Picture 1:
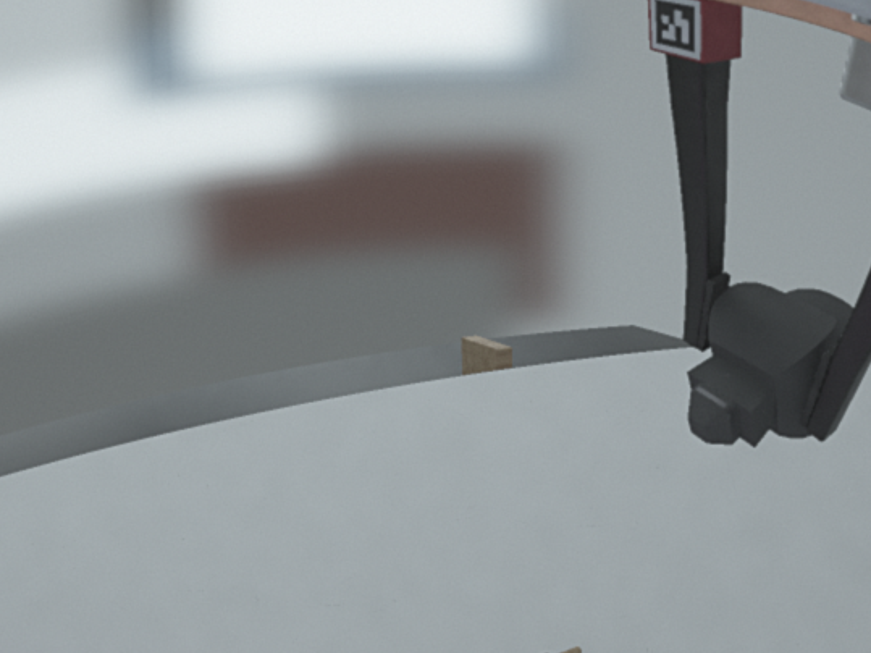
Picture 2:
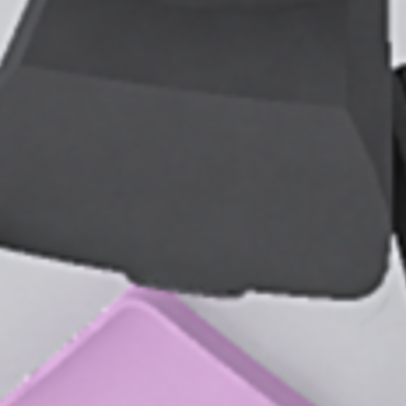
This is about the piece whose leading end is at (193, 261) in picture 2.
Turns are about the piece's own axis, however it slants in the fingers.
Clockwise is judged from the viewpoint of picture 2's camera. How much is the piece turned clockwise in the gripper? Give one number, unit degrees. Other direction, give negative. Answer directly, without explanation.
9
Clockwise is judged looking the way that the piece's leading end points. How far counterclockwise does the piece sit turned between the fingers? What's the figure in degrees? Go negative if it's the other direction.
-9
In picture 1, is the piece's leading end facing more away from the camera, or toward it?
Toward
